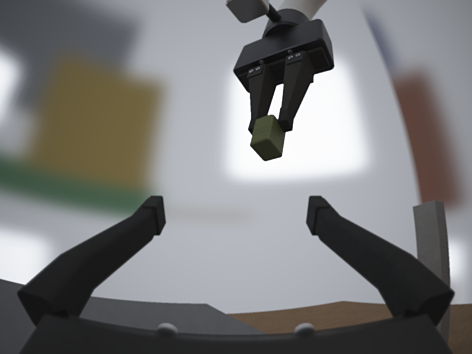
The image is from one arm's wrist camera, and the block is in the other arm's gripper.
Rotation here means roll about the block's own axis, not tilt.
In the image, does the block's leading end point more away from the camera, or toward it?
Toward

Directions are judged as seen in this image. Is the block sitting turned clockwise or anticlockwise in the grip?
Anticlockwise
